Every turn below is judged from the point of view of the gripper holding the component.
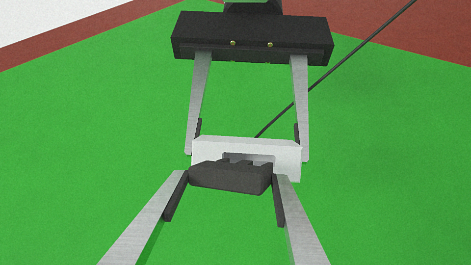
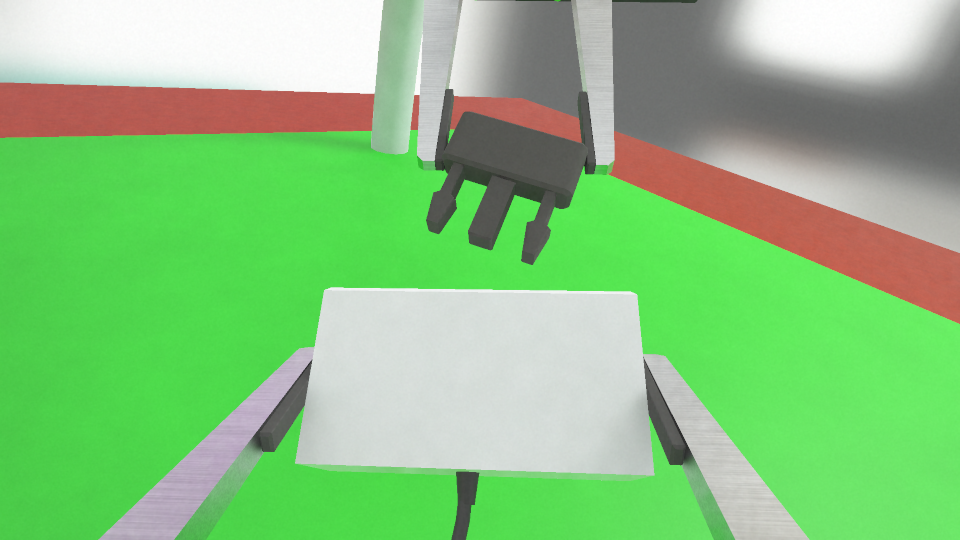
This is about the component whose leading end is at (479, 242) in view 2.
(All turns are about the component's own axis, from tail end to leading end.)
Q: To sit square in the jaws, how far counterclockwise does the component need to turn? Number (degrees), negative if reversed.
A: +0.1
